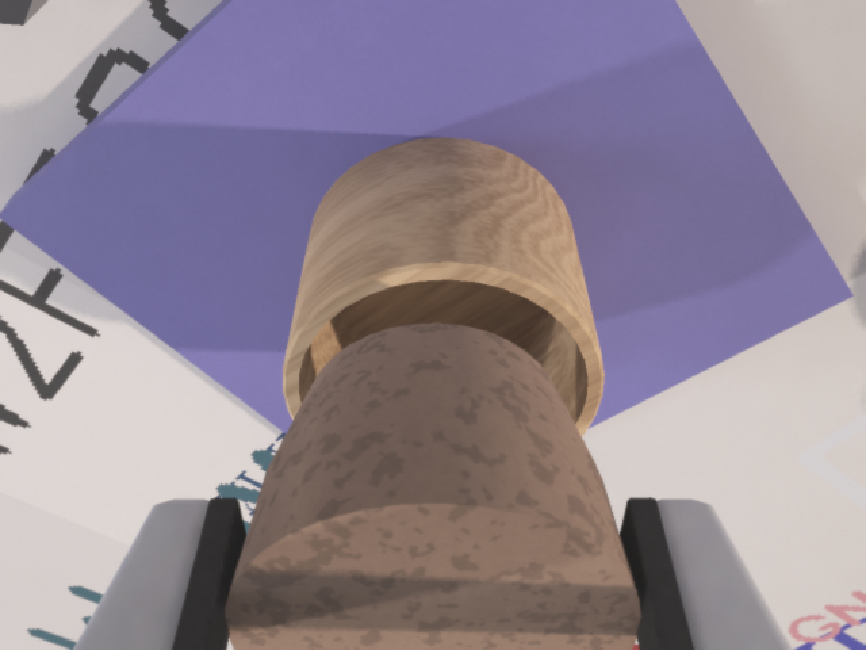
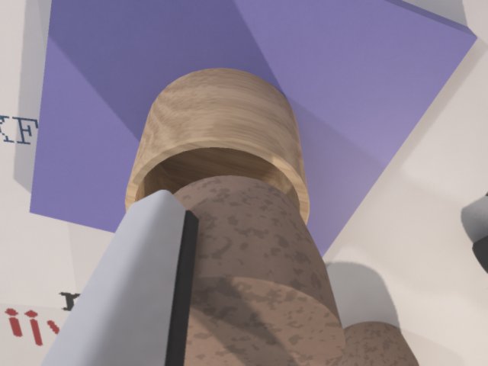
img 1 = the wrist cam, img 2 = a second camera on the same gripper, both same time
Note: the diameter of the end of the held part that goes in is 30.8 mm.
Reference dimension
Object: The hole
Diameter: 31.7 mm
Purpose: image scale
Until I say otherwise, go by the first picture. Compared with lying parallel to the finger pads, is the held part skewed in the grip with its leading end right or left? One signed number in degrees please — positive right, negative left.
0
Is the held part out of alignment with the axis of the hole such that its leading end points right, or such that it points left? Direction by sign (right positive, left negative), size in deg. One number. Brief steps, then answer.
Leading end at (432, 420)
20 mm back along its center line: (432, 597)
If it were straight, that would be at (432, 597)
The difference has a component of 0.0 px left
At about 12.15 px/mm, that's 0.0 / 12.15 = 0.0 mm
Its rear end leans asin(0.0 / 20) = 0° that way
So: 0
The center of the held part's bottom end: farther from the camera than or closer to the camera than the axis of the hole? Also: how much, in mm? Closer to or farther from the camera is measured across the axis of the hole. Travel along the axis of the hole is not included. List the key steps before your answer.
The first picture: leading end at (432, 420), hole at (443, 395)
The second picture: leading end at (230, 231), hole at (217, 214)
Let g be the gap along the axis, d the offset away from the first picture's camera, and s the offset to the right in the first picture
s ≈ -1.1 mm
In the first picture it looks 2.5 mm out along the axis: 0.7 g + 0.71 d + 0.01 s = 2.5
In the second picture it looks 2.5 mm across the axis (right is positive): -0.8 d + 0.59 s = 2.5
Solving: g = 7.6 mm, d = -3.9 mm
So: closer, 3.9 mm
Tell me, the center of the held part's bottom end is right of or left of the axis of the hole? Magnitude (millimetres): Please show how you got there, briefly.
Leading end at (432, 420), hole at (443, 395)
Gap along the axis ≈ 7.5 mm
Pushed straight in, it lands at (432, 369)
Its miss has a component of 10.1 px left
Scale that way ≈ 9.2 px/mm
Offset = 10.1 / 9.2 = 1.1 mm
So: left, 1.1 mm
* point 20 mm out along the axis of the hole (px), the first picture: (445, 548)
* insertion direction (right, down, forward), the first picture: [0.00, -0.64, 0.77]
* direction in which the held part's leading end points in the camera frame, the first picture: [0.00, -0.64, 0.77]
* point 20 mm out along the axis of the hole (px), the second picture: (212, 300)
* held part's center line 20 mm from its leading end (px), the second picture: (227, 331)
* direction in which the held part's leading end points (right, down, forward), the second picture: [0.00, -0.64, 0.77]
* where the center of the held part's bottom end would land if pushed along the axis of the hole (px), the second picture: (231, 202)
